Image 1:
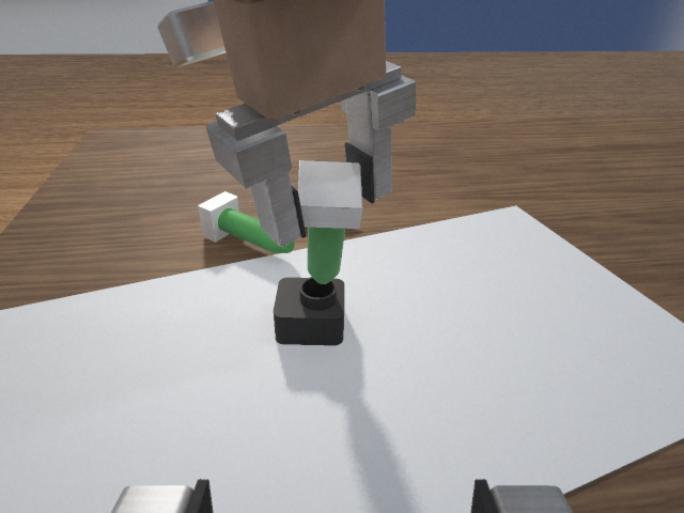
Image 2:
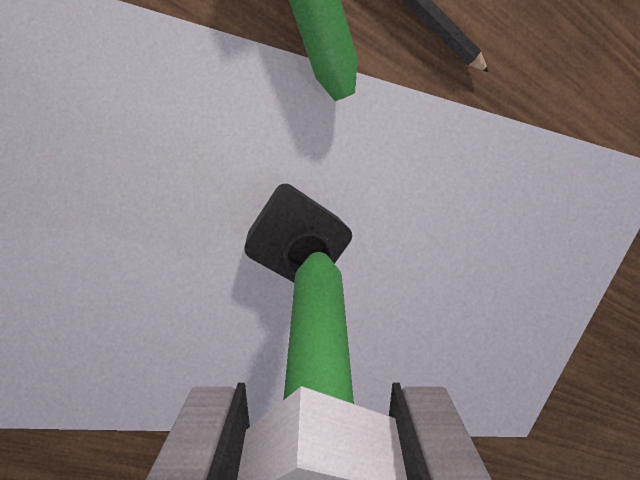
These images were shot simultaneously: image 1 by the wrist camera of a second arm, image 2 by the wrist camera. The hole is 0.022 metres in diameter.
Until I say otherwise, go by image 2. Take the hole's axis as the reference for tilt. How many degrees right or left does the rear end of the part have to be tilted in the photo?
14° right.
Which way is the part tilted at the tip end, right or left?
Right
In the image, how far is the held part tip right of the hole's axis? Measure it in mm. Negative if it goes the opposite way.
3.6
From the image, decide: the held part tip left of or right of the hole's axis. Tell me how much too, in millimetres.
Right, 3.6 mm
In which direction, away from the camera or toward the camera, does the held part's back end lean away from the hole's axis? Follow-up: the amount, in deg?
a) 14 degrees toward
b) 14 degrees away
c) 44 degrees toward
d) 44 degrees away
b
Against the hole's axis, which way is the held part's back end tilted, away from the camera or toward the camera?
Away
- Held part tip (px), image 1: (322, 277)
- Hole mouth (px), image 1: (318, 287)
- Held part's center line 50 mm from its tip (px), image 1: (326, 232)
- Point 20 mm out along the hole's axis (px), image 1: (318, 263)
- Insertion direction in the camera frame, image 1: [-0.02, 0.82, 0.58]
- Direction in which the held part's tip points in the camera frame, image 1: [-0.07, 0.57, 0.82]
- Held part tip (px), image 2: (318, 260)
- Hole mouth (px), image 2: (309, 256)
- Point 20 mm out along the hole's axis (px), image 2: (314, 272)
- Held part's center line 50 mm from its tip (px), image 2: (318, 350)
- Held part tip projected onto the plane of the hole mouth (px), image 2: (316, 255)
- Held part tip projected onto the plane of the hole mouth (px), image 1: (322, 285)
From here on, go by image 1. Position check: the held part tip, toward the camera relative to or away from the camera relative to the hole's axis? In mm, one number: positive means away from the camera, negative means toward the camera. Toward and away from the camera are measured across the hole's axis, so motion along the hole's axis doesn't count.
2.1
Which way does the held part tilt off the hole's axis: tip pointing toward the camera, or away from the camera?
Away
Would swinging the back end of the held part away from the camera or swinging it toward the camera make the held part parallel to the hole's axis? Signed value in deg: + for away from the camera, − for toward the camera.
20
